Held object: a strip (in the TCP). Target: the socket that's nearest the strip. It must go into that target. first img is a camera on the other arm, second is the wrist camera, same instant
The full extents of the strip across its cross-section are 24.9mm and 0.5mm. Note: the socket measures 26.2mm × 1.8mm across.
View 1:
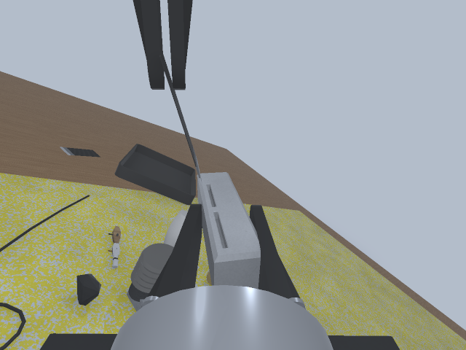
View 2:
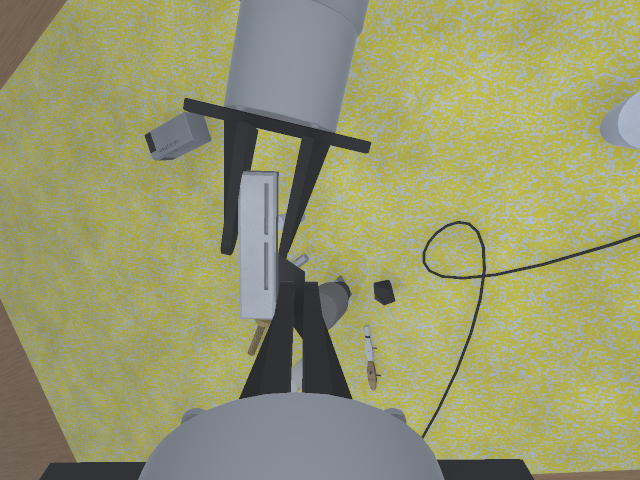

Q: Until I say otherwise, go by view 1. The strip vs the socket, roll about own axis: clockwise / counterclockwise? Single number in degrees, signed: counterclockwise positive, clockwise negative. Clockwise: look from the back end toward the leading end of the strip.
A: 0
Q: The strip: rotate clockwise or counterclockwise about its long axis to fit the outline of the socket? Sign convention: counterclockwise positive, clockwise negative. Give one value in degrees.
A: 0
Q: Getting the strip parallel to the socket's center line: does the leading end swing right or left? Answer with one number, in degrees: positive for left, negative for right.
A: 14
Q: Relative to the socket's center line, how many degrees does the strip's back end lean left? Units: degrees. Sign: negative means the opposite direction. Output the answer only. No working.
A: 14
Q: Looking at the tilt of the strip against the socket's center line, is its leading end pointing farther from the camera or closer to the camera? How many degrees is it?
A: 9° farther
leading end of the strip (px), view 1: (199, 172)
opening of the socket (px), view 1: (210, 194)
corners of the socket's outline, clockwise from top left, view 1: (206, 184), (209, 183), (216, 206), (212, 206)
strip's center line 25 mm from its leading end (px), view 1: (184, 125)
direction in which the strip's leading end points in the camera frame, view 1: [0.20, 0.82, 0.53]
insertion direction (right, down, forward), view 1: [-0.02, 0.92, 0.38]
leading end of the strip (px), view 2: (275, 276)
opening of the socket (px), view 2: (266, 266)
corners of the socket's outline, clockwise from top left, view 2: (264, 242), (268, 242), (267, 290), (264, 289)
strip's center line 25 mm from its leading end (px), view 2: (285, 287)
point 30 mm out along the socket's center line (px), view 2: (259, 286)
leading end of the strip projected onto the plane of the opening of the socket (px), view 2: (276, 269)
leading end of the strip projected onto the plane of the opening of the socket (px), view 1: (199, 193)
